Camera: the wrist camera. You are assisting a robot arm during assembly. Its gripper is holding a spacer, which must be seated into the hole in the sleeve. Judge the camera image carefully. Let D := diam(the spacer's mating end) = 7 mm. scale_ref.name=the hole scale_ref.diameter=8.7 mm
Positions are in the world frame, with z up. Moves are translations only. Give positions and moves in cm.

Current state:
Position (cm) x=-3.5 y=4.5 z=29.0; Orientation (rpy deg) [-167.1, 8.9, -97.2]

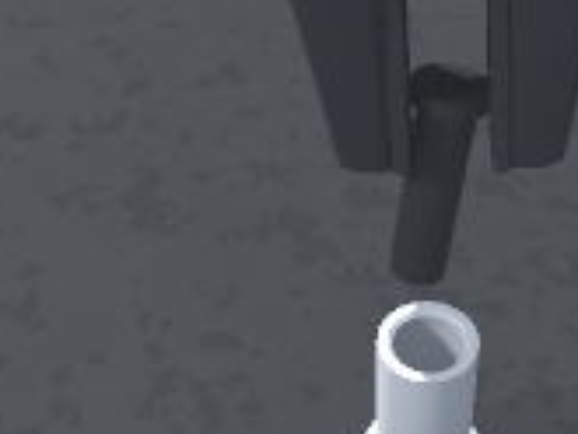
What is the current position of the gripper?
x=-3.5 y=4.5 z=29.0
